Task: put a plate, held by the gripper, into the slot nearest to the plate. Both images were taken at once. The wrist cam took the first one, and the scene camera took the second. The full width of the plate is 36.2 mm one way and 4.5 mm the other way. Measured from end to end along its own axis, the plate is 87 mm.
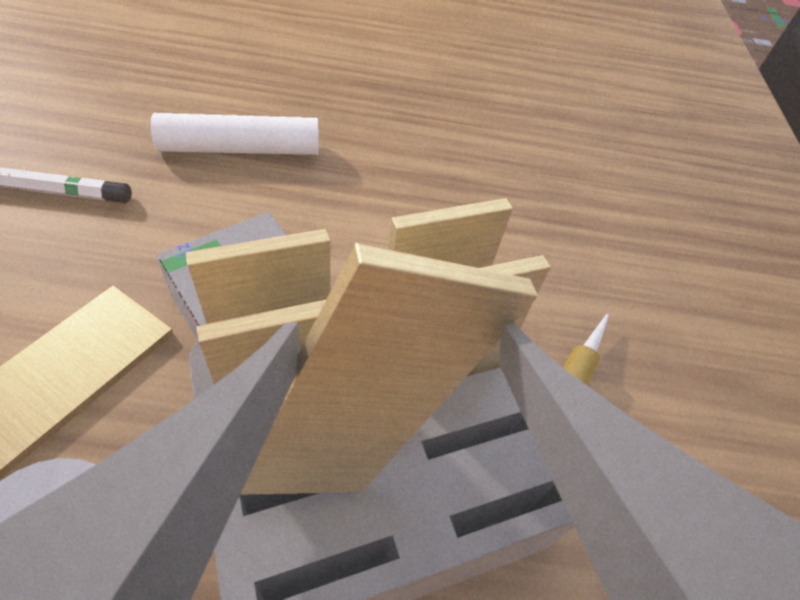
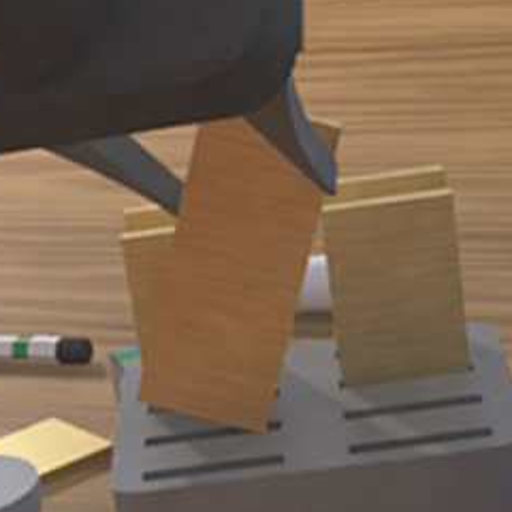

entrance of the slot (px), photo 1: x=308, y=485
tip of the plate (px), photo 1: x=300, y=485
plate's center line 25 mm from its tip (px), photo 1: x=331, y=442
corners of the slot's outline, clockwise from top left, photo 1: x=239, y=494, x=368, y=456, x=374, y=476, x=242, y=516
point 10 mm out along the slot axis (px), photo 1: x=307, y=473
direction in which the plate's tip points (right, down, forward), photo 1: [-0.42, 0.65, 0.63]
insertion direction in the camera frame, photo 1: [-0.10, 0.60, 0.79]
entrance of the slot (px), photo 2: x=213, y=433
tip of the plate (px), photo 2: x=201, y=415
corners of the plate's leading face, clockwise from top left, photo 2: x=138, y=395, x=266, y=429, x=264, y=434, x=135, y=400
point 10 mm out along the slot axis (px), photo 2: x=207, y=400
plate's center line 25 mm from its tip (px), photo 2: x=221, y=330
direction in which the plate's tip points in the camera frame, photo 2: [-0.22, 0.90, 0.39]
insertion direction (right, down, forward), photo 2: [0.14, 0.90, 0.41]
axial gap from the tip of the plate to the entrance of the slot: 6.5 mm
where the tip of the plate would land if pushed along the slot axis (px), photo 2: x=204, y=437
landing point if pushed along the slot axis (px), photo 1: x=301, y=493

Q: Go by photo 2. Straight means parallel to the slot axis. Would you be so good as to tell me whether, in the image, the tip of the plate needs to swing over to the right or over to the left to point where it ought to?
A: It needs to swing 21° over to the right.

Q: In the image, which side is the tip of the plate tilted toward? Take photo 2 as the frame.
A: Left

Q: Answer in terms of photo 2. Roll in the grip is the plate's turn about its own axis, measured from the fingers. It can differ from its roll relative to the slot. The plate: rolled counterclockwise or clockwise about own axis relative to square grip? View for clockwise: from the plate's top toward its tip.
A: counterclockwise

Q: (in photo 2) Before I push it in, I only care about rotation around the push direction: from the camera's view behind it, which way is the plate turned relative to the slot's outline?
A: Clockwise

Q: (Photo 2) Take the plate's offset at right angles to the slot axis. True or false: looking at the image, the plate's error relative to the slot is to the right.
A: False

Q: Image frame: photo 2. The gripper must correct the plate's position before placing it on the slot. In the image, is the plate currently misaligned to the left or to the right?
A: To the left

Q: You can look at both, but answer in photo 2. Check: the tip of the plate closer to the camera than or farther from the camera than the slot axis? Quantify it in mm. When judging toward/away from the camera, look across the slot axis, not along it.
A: 1.4 mm closer

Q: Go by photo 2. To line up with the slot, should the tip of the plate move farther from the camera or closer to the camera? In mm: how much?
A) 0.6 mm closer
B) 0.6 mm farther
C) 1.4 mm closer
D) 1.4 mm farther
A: D
